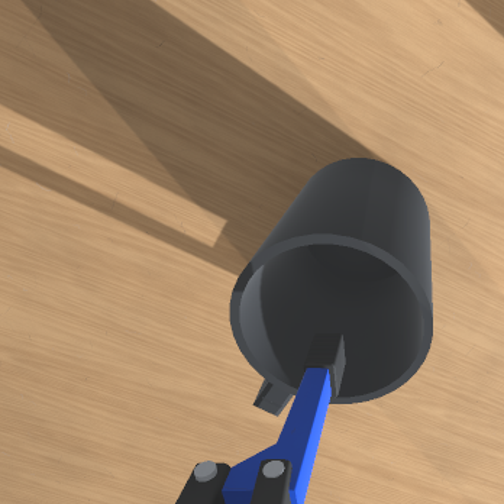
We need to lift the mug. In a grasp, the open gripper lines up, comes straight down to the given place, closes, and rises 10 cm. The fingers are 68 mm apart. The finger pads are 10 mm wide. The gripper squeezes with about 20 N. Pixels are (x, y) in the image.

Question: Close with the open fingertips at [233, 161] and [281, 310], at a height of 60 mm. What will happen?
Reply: A finger hits the mug on the way in.
